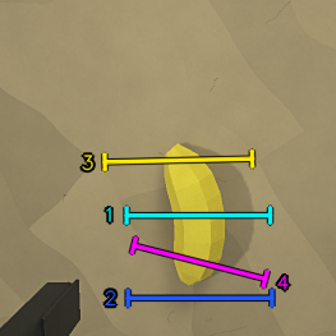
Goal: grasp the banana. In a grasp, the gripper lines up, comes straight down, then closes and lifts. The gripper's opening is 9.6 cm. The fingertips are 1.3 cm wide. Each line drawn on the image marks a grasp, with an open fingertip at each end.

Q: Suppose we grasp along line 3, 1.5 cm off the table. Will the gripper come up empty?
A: Yes
